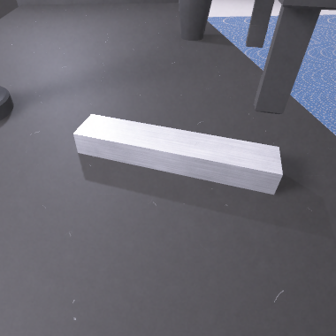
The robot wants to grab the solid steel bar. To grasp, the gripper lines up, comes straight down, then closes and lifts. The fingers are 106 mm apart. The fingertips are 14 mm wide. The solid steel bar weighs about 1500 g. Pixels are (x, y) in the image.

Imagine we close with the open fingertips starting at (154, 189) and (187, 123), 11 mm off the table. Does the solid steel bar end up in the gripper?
Yes
